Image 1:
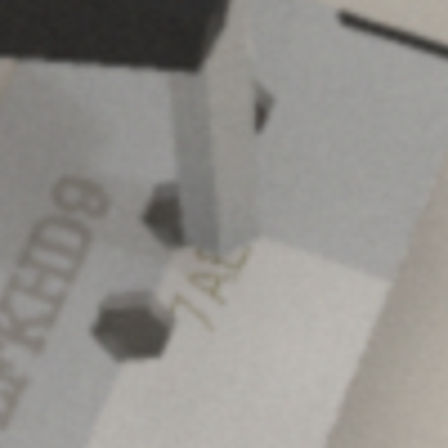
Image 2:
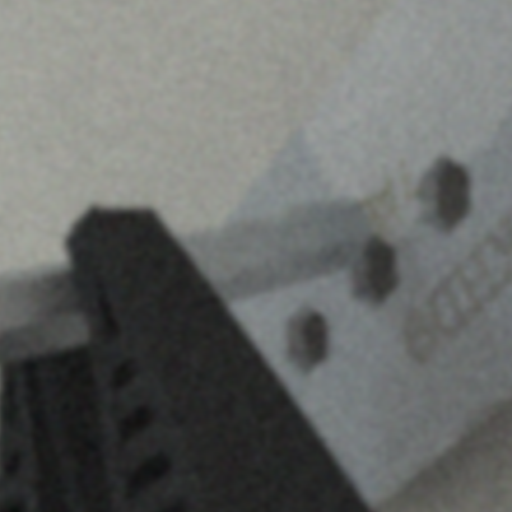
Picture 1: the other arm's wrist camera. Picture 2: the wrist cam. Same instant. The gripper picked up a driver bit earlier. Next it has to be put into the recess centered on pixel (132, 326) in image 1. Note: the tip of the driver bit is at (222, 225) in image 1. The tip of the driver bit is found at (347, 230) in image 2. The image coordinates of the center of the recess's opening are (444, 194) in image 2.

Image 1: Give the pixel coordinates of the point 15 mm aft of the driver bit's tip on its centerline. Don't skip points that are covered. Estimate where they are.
(214, 115)
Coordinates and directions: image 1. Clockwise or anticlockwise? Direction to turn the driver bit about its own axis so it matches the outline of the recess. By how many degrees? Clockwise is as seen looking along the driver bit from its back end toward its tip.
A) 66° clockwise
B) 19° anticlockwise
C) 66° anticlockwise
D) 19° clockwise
D
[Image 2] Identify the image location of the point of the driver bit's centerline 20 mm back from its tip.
(210, 267)
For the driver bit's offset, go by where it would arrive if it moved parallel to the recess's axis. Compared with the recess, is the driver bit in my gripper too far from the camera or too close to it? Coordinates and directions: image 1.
It's too far from the camera.
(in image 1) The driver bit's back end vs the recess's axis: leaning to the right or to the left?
Left
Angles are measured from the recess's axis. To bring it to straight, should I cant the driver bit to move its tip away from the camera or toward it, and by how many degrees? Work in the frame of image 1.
Tip away from the camera, 3°
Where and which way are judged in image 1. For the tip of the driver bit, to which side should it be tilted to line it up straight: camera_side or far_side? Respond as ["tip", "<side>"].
["tip", "far_side"]
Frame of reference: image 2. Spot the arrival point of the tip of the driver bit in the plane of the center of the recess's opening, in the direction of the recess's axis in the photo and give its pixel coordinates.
(367, 229)
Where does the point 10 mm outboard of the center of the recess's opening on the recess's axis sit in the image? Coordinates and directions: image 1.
(143, 266)
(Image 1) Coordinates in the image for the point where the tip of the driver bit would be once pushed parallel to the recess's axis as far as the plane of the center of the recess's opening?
(218, 243)
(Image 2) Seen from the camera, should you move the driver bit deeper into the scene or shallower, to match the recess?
Shallower
